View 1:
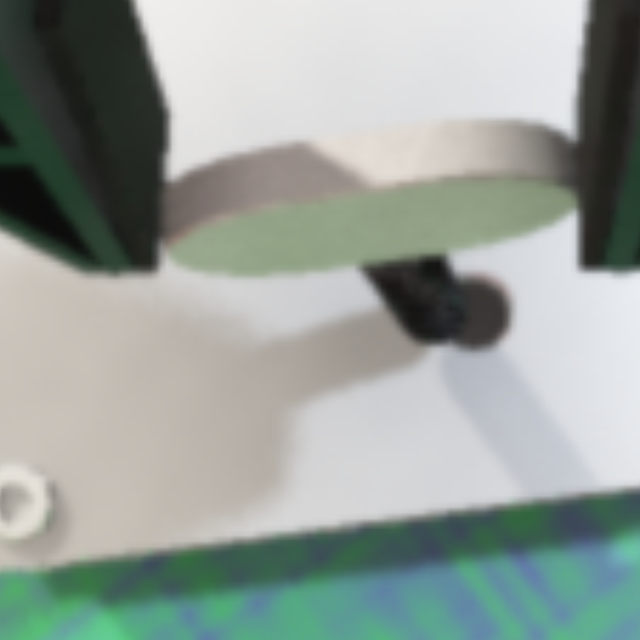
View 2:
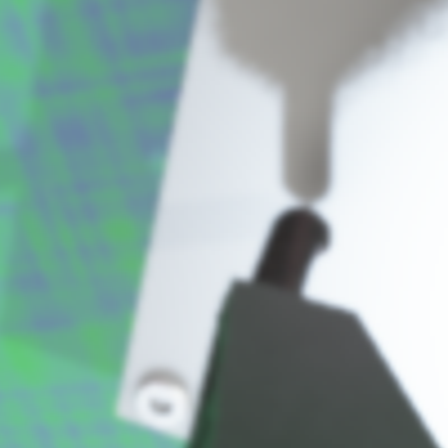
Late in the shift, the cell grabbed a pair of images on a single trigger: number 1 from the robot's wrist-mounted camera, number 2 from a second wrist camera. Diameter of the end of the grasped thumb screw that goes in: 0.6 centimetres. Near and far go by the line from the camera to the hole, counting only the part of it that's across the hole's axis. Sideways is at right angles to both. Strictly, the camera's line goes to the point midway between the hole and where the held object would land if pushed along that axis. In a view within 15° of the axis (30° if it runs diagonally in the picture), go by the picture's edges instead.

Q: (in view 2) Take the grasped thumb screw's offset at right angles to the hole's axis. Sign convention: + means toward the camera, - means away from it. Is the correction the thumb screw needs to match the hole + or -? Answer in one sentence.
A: The correction is -.
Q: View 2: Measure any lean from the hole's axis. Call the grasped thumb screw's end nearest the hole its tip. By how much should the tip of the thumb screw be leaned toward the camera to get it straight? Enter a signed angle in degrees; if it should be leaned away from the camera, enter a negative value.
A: 5°
